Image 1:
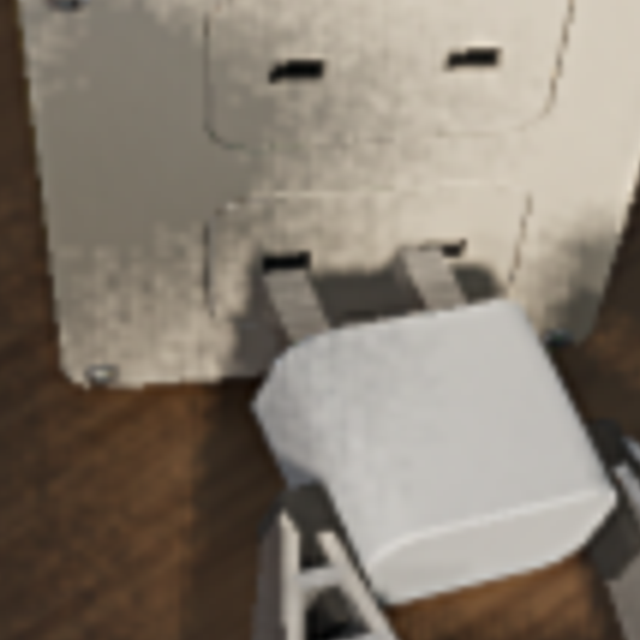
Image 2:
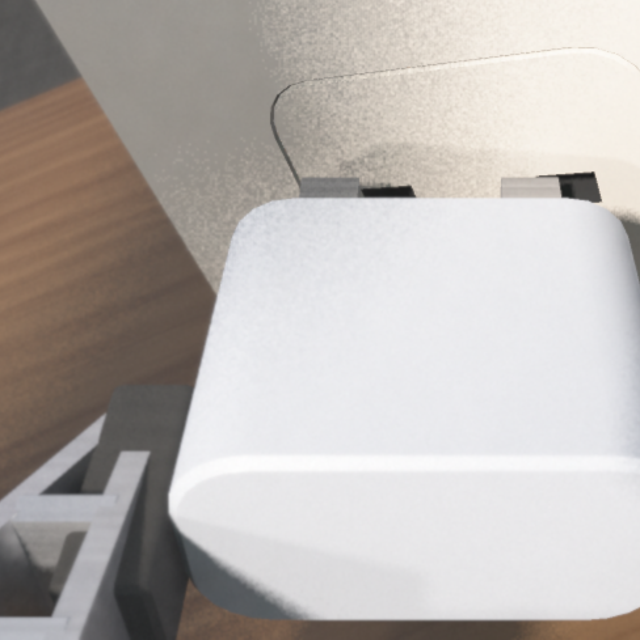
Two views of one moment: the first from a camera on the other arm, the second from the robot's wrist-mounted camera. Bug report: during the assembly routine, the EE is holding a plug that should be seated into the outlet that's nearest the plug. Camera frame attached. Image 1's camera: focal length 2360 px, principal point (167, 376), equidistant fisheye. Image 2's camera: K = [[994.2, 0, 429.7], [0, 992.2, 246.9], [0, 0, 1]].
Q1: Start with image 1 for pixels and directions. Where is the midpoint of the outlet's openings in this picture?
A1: (365, 255)
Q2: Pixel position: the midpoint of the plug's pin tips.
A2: (345, 265)
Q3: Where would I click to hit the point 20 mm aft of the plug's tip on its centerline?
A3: (402, 385)
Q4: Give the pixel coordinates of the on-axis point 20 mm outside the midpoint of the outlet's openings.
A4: (382, 381)
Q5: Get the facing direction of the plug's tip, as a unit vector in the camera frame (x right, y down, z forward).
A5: [-0.35, -0.83, 0.44]
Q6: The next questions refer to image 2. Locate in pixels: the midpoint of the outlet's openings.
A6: (476, 195)
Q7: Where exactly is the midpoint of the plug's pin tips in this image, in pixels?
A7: (430, 189)
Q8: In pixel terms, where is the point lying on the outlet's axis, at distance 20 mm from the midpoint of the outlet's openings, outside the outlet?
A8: (431, 321)
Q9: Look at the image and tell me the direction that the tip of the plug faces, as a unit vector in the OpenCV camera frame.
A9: [0.00, -0.64, 0.77]
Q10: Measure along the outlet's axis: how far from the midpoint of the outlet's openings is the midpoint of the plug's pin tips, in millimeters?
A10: 3.9 mm
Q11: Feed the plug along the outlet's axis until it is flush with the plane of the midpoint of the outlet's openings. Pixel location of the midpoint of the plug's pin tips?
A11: (439, 167)
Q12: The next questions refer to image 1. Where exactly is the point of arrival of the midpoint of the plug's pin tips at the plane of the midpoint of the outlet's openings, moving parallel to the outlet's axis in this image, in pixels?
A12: (342, 241)
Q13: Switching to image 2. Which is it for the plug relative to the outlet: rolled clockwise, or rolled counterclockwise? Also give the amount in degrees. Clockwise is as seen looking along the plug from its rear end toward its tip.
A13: clockwise, 17 degrees
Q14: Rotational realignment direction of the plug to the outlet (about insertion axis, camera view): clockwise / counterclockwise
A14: counterclockwise
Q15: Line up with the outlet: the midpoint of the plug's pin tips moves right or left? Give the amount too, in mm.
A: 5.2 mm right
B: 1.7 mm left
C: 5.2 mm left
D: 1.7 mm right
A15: A
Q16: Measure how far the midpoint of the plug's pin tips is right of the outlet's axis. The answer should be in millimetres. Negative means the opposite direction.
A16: -5.2
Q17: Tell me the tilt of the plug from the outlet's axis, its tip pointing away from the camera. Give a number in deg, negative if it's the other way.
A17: 9
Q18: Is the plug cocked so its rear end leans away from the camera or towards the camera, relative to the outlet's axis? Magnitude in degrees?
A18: towards, 9 degrees
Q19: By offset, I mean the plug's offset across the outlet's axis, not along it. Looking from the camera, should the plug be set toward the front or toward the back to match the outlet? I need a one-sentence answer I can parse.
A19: It should be set toward the back.
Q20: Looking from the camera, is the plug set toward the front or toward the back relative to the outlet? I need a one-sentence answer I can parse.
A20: It is set toward the front.
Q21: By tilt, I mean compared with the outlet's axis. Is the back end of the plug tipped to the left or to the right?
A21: right
